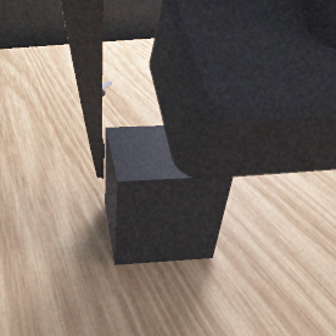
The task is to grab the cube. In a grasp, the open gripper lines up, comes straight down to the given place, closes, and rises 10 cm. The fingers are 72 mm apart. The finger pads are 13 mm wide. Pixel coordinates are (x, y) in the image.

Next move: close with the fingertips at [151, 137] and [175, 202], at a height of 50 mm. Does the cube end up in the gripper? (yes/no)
yes
